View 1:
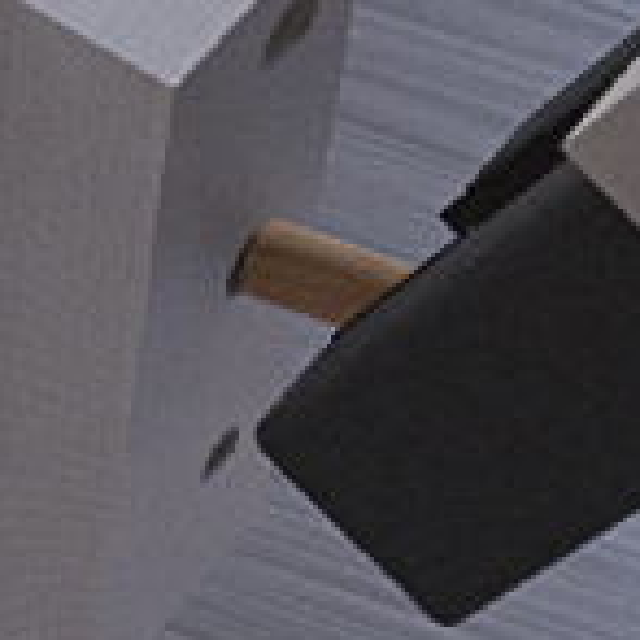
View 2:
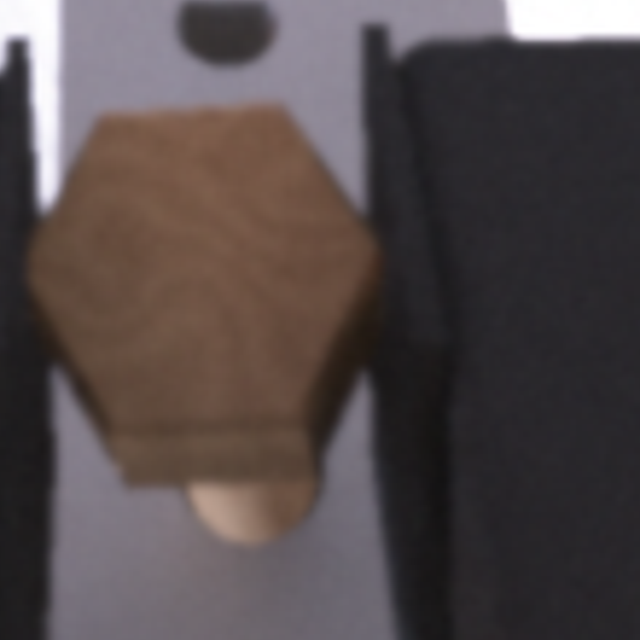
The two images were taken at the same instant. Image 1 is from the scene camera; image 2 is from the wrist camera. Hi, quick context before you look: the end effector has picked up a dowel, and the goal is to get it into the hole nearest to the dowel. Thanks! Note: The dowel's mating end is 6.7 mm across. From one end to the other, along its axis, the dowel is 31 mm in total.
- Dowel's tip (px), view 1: [261, 257]
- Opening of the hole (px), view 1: [252, 258]
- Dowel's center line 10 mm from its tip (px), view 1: [369, 295]
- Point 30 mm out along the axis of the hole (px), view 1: [563, 438]
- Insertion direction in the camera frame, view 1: [-0.79, -0.51, 0.33]
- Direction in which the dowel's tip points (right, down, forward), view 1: [-0.82, -0.35, 0.45]
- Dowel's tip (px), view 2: [251, 473]
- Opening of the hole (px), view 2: [251, 467]
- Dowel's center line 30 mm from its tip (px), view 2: [199, 268]
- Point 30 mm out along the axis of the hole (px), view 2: [243, 136]
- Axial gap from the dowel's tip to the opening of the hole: 0.8 mm
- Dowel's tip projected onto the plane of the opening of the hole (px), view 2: [251, 481]
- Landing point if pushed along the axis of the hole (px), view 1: [253, 252]
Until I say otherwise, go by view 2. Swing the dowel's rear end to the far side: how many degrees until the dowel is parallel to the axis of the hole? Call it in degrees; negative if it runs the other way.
11.1
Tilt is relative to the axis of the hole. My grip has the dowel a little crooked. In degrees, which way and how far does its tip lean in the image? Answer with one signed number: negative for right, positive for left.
-3.8°
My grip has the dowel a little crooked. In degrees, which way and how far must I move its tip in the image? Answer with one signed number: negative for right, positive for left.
3.8°
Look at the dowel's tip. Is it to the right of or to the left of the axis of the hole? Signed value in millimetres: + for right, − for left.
0.0
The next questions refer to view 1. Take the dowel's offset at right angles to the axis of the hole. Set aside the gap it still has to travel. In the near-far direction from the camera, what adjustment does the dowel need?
Move it farther from the camera.
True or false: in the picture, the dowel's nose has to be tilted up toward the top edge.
True
